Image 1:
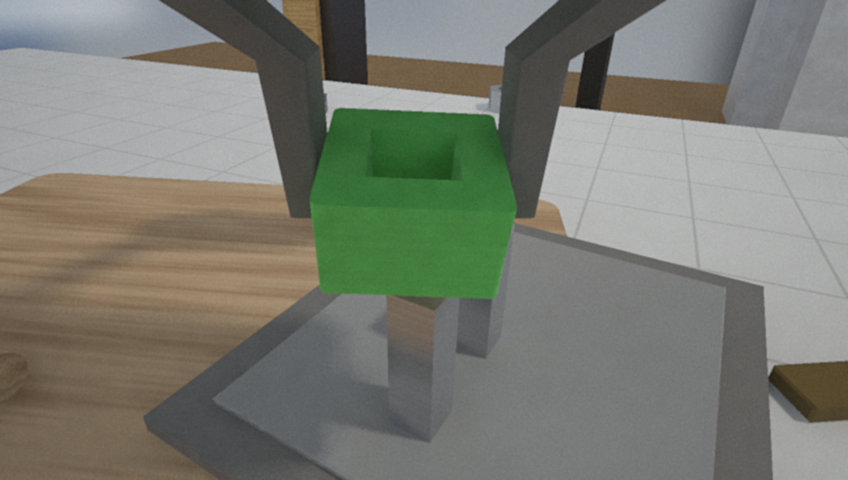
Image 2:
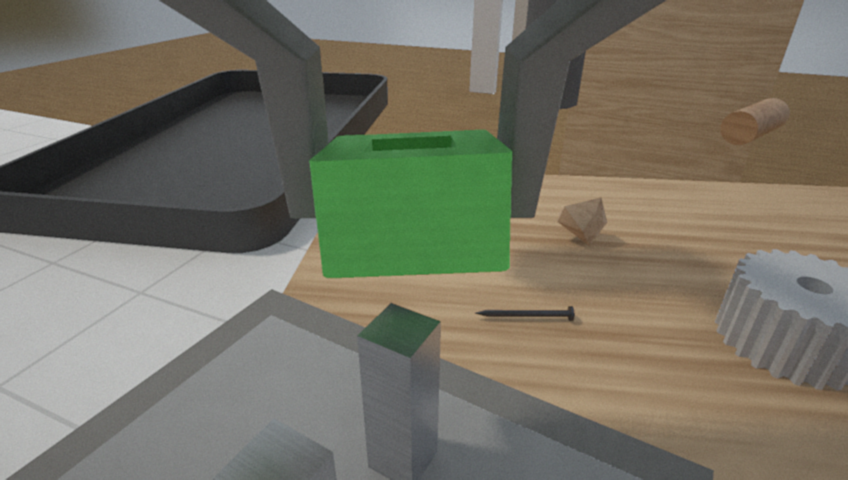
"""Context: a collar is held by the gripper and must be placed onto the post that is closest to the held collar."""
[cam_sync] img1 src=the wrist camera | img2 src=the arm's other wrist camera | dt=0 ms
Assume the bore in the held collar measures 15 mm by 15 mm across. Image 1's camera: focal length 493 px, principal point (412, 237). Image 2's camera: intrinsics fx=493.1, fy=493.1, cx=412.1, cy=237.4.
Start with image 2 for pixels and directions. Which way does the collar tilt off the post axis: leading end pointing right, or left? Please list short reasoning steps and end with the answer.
Leading end at (415, 244)
10 mm back along its center line: (413, 191)
If it were straight, that would be at (415, 195)
The difference has a component of 2.0 px left
At about 5.64 px/mm, that's 2.0 / 5.64 = 0.4 mm
Its top leans asin(0.4 / 10) = 2° that way, so its leading end points right
Answer: right
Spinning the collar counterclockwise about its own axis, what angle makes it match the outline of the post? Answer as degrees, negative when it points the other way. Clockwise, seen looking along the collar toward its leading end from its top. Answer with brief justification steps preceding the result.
Across its leading end, its midline runs from (335, 247) to (496, 240)
Matched to the post, that would run from (351, 234) to (491, 256)
So it's rolled about 31° counterclockwise
Answer: -31
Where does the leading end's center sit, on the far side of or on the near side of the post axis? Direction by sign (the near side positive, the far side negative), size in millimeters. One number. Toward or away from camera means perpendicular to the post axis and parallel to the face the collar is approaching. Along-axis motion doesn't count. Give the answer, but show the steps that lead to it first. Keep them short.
Image 2: leading end at (415, 244), post at (399, 328)
Image 1: leading end at (409, 238), post at (423, 287)
Let g be the gap along the axis, d the offset away from image 2's camera, and s the offset to the right in image 2
s ≈ 3.2 mm
In image 2 it looks 15.3 mm out along the axis: 0.76 g + 0.66 d - 0.01 s = 15.3
In image 1 it looks 9.3 mm out along the axis: 0.82 g - 0.57 d - 0.03 s = 9.3
Solving: g = 15.3 mm, d = 5.6 mm
Answer: -5.6
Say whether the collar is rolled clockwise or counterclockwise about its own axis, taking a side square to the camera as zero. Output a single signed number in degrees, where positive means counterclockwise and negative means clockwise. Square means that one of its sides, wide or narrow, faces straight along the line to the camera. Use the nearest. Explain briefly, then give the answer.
Across its leading end, its midline runs from (335, 247) to (496, 240)
Square to the camera, that would run from (335, 248) to (496, 240)
So it's rolled about 1° clockwise
Answer: -1
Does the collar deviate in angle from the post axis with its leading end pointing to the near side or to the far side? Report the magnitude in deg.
12 degrees to the near side
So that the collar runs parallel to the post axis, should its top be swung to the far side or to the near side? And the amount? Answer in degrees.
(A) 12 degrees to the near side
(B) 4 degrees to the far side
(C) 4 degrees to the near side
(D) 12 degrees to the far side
A
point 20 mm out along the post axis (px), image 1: (425, 203)
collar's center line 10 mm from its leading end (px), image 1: (411, 195)
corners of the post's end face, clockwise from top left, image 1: (386, 293), (414, 267), (460, 282), (434, 311)
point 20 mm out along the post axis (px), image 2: (397, 238)
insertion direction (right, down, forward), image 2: [0.01, 0.86, 0.51]
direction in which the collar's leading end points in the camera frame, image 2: [0.05, 0.95, 0.32]
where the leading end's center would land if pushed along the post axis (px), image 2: (416, 309)
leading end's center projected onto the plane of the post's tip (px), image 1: (409, 303)
